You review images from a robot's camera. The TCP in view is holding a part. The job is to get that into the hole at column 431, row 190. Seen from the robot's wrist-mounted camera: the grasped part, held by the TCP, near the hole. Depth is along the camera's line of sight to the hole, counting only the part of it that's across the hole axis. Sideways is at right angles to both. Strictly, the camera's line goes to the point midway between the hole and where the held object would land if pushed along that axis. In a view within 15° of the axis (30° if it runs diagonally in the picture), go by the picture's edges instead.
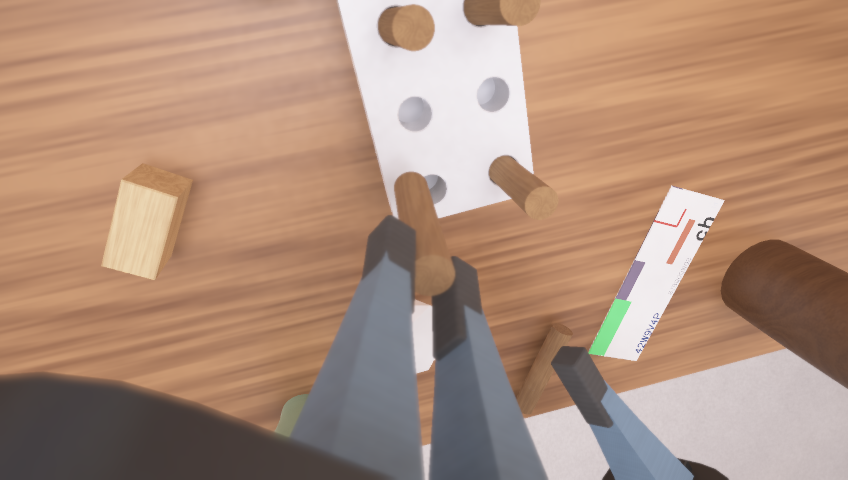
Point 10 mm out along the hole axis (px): [436, 198]
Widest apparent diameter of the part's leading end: 34 px
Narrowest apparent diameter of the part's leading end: 31 px
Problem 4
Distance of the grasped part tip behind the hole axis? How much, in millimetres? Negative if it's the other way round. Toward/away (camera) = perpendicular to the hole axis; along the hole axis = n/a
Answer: -14
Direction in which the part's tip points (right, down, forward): [-0.11, -0.48, 0.87]
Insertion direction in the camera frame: [-0.18, -0.41, 0.89]
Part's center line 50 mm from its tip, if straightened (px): [438, 245]
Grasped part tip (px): [410, 187]
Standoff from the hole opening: 23 mm
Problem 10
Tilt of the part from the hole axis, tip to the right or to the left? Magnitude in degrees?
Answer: Right, 5 deg
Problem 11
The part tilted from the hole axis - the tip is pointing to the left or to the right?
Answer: Right
